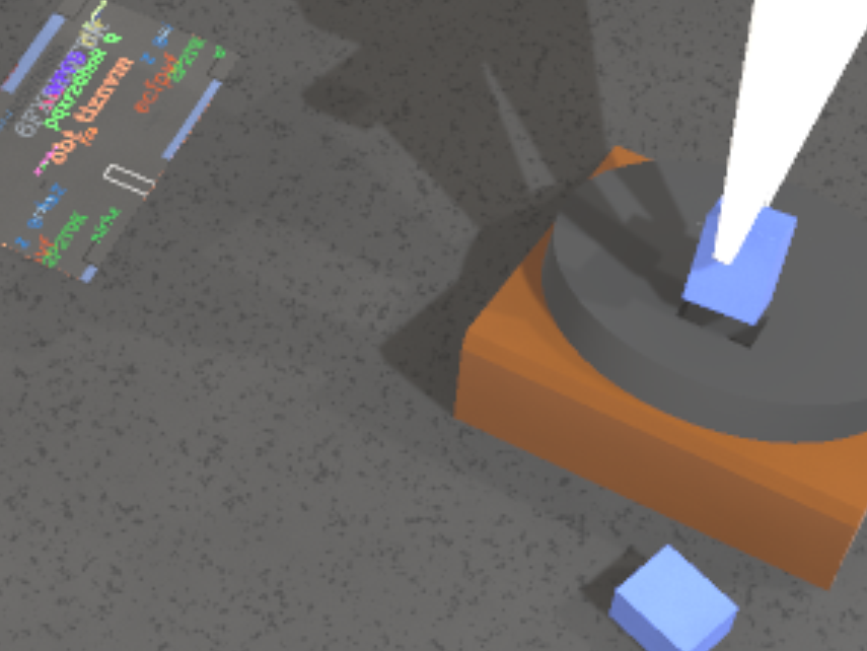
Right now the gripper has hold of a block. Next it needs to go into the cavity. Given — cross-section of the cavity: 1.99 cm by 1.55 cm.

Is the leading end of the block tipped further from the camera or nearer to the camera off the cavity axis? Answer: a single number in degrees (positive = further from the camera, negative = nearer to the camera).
-5
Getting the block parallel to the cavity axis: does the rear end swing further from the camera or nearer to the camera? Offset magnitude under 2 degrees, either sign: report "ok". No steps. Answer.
Nearer
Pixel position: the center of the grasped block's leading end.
(726,299)
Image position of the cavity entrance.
(722,316)
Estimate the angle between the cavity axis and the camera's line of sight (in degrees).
56
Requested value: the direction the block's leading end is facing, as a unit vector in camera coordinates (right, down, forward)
[-0.16, 0.78, 0.61]
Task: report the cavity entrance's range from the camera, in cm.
57.5 cm
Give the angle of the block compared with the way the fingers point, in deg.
5
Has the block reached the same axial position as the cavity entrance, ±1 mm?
No
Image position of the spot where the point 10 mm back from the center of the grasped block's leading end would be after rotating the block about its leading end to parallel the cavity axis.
(739,266)
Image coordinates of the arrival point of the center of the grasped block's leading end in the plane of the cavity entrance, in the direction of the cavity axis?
(719,319)
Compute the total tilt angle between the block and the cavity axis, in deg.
6
